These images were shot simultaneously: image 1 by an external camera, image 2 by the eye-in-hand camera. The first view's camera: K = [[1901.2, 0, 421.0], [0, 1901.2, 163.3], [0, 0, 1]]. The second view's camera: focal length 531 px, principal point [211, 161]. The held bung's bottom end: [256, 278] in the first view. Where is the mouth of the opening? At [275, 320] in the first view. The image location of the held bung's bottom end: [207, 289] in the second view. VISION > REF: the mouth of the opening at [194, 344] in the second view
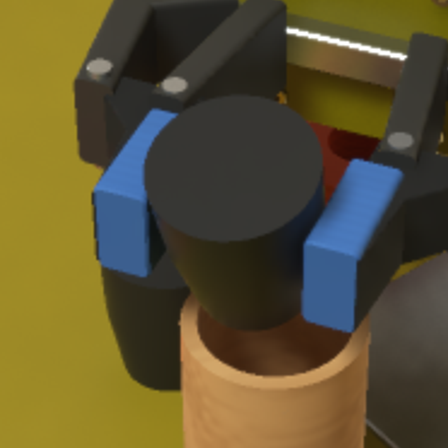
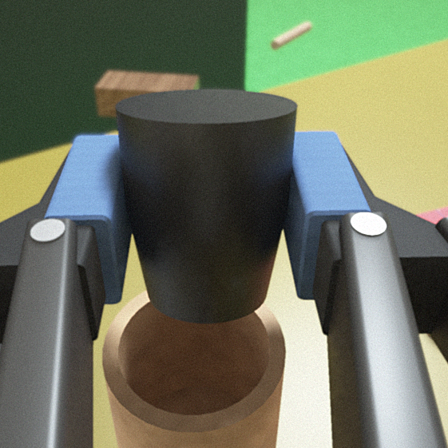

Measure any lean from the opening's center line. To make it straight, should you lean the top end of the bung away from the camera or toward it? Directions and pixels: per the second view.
toward
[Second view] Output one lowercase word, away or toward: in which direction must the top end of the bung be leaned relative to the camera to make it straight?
toward
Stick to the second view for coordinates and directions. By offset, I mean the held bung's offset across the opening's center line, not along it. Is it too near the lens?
No
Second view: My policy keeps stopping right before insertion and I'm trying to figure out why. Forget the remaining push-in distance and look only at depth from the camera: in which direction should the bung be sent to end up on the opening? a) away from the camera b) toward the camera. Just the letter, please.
b
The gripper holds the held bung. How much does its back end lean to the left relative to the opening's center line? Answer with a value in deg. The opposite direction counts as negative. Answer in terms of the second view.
-1
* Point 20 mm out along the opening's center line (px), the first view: [276, 240]
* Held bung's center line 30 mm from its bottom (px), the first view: [236, 184]
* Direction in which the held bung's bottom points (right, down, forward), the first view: [0.04, 0.59, 0.81]
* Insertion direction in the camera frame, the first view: [-0.06, 0.77, 0.63]
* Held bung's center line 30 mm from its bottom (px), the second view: [206, 133]
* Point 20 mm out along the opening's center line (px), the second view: [191, 269]
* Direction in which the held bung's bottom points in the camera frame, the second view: [0.00, 0.96, 0.29]
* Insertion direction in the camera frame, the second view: [0.01, 0.84, 0.54]
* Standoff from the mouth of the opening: 12 mm
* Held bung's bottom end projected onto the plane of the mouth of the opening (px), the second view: [208, 332]
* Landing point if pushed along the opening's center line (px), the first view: [256, 326]
